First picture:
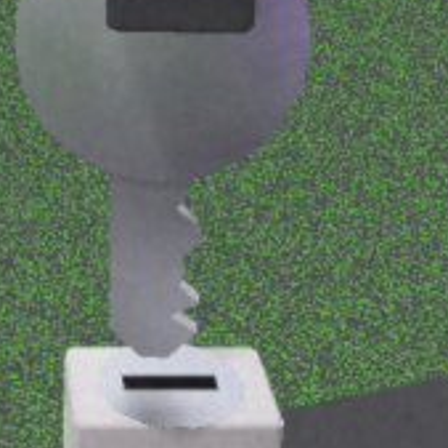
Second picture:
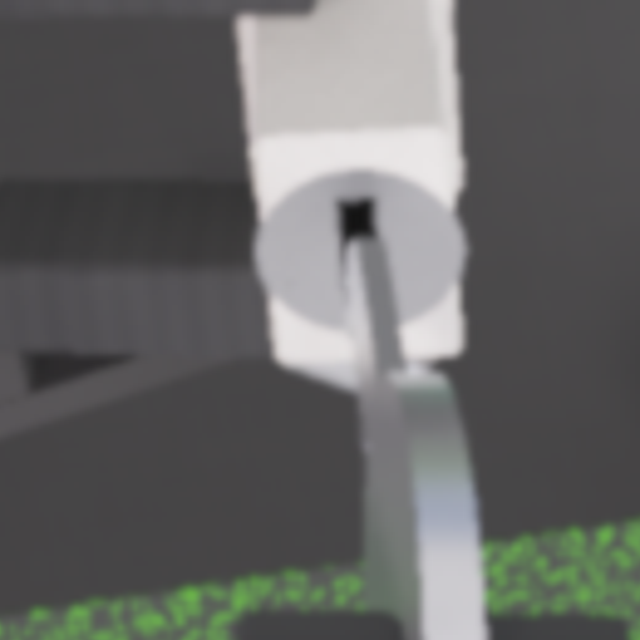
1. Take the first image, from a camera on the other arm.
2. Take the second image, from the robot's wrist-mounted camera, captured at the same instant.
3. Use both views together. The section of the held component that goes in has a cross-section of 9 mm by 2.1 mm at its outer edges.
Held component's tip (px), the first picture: [153, 352]
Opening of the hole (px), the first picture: [169, 383]
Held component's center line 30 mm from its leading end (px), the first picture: [159, 67]
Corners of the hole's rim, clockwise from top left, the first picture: [120, 375], [214, 375], [219, 391], [123, 391]
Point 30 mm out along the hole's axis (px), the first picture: [185, 110]
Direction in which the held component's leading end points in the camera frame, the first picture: [0.02, 0.96, 0.27]
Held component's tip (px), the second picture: [361, 264]
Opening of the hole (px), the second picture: [359, 252]
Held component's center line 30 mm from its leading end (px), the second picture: [412, 583]
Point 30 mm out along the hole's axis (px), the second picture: [379, 570]
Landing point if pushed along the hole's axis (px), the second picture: [359, 232]
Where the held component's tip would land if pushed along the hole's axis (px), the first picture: [152, 382]
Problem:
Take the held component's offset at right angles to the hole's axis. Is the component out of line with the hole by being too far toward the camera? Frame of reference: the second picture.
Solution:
Yes
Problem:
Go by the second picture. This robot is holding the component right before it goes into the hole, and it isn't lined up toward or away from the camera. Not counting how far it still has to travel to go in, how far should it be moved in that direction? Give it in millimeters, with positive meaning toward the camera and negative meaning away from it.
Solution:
-2 mm
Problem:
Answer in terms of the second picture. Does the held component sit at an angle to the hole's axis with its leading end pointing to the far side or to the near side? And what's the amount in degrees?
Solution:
Far side, 1°
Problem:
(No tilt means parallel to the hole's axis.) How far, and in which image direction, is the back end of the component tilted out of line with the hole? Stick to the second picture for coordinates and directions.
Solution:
3° to the right
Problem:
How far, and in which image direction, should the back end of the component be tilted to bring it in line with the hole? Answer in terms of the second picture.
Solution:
3° to the left
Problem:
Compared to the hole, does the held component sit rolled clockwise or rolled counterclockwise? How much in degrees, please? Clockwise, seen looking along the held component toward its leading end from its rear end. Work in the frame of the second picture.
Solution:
Clockwise, 7°
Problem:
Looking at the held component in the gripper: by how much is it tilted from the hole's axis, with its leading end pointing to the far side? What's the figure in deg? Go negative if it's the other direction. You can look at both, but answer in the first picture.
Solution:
-3
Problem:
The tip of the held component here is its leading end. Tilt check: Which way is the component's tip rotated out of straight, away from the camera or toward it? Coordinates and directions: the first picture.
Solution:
The tip is rotated 3° toward the camera.
